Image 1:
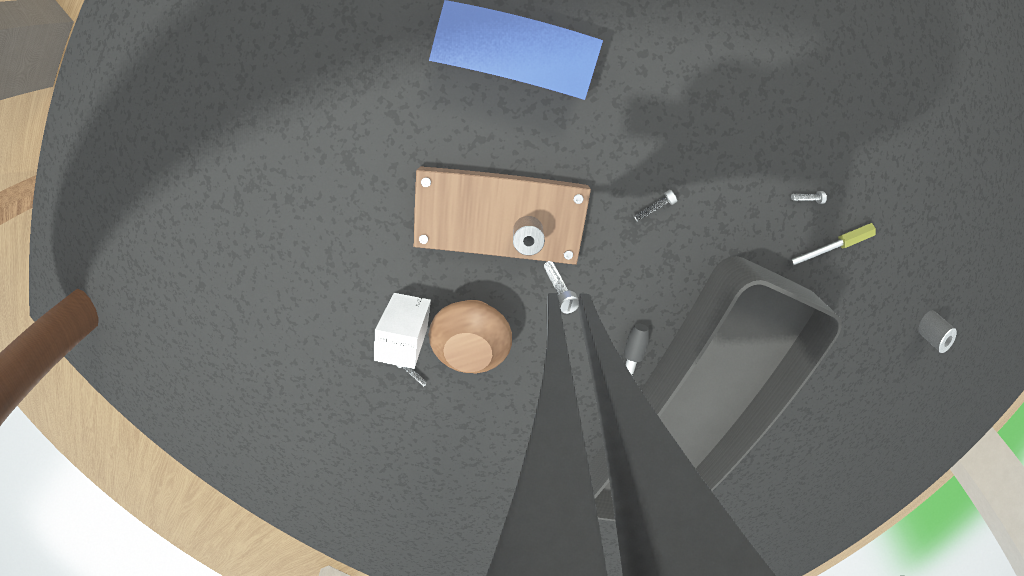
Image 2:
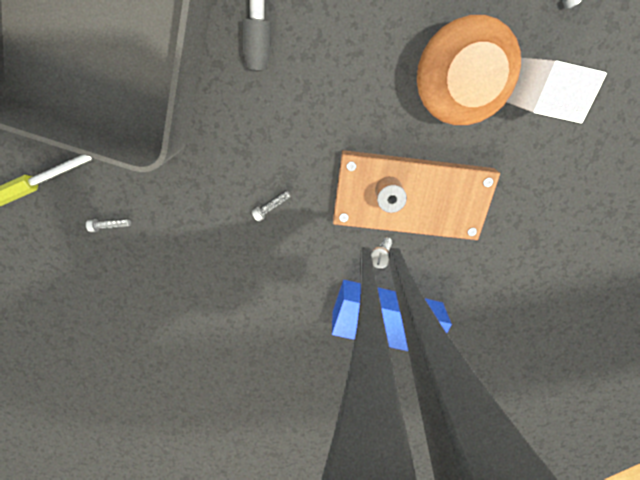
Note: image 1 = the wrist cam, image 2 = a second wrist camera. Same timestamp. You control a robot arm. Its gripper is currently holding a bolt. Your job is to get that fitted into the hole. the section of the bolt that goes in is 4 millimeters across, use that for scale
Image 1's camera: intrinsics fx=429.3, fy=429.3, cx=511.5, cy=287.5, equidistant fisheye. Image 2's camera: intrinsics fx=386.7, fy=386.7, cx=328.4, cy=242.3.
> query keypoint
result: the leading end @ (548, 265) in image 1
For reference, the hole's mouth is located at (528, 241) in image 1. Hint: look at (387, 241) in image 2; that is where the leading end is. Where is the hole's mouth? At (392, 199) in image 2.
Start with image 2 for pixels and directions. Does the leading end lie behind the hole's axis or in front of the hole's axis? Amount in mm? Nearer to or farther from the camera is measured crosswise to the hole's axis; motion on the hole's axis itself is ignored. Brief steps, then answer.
Image 2: leading end at (387, 241), hole at (392, 199)
Image 1: leading end at (548, 265), hole at (528, 241)
Let g be the gap along the axis, d the offset away from image 2's camera, and s the offset to the right in image 2
s ≈ -8.1 mm
In image 2 it looks 16.6 mm out along the axis: 0.39 g + 0.92 d + 0.05 s = 16.6
In image 1 it looks 9.7 mm out along the axis: 0.37 g - 0.9 d + 0.25 s = 9.7
Solving: g = 37.7 mm, d = 2.5 mm
=> 2.5 mm behind
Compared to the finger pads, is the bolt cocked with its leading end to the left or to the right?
Right
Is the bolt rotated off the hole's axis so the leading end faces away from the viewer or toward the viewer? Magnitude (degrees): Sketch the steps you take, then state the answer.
Leading end at (387, 241)
20 mm back along its center line: (380, 255)
If it were straight, that would be at (393, 265)
The difference has a component of 11.6 px toward the viewer
At about 2.19 px/mm, that's 11.6 / 2.19 = 5.3 mm
Its back end leans asin(5.3 / 20) = 15° that way, so its leading end points away from the viewer
=> 15° away
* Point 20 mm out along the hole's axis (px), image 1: (529, 258)
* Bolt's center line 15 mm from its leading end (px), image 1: (561, 289)
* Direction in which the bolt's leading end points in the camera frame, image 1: [-0.24, -0.61, 0.75]
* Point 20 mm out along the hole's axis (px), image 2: (397, 215)
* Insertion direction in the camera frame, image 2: [0.01, -0.47, 0.88]
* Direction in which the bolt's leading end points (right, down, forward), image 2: [0.26, -0.27, 0.93]
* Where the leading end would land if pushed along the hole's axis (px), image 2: (378, 208)
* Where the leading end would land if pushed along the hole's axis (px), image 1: (543, 231)
